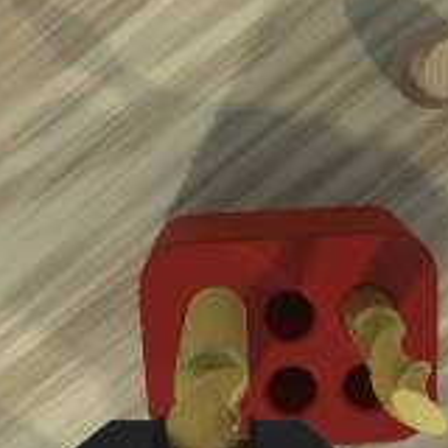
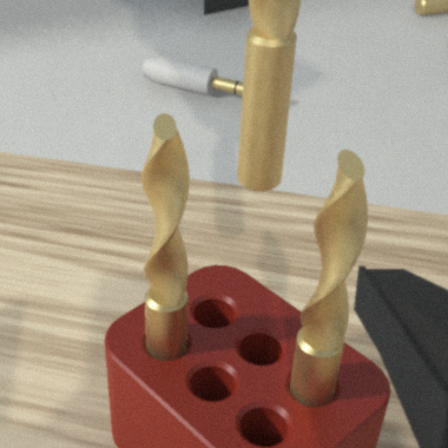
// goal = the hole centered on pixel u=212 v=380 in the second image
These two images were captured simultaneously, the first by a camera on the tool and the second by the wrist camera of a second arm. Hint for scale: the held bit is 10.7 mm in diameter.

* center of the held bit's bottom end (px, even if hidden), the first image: (216, 314)
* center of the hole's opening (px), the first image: (292, 391)
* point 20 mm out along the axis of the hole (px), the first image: (297, 421)
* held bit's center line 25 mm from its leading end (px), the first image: (213, 352)
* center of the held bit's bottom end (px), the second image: (259, 181)
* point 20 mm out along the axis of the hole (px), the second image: (215, 324)
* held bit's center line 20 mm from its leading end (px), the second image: (265, 110)
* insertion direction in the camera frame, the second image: [0.03, 0.77, 0.64]
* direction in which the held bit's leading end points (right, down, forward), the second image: [0.03, 0.77, 0.64]
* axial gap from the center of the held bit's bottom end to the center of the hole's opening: 39.3 mm
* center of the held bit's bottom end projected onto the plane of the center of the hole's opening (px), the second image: (249, 296)
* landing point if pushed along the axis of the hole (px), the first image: (219, 271)
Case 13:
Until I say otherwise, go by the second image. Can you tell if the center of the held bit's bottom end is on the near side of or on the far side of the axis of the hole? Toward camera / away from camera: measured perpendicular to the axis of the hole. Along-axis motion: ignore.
far side
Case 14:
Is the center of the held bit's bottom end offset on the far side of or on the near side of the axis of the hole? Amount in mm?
30.9 mm to the far side
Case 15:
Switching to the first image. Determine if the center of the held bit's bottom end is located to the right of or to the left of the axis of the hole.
left
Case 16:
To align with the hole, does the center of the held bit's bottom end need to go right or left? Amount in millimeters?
16.2 mm right
